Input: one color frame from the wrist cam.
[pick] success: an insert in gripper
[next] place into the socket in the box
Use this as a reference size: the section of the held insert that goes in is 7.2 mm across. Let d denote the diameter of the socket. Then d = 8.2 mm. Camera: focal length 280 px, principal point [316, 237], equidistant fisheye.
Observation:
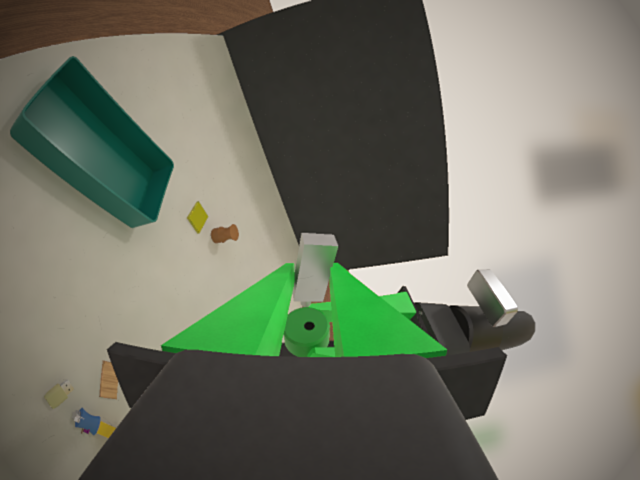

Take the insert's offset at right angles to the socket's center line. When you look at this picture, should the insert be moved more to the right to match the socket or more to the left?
right
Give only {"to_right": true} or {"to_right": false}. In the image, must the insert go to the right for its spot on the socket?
{"to_right": true}
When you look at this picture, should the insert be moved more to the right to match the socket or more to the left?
right
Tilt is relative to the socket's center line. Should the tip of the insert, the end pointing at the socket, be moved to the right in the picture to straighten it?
Yes
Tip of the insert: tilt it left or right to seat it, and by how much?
Right by 11°
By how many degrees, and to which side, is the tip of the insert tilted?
11° to the left
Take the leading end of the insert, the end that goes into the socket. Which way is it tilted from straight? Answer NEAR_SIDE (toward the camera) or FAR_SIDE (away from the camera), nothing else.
NEAR_SIDE
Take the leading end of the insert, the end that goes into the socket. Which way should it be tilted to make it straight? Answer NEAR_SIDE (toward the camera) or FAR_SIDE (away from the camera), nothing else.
FAR_SIDE
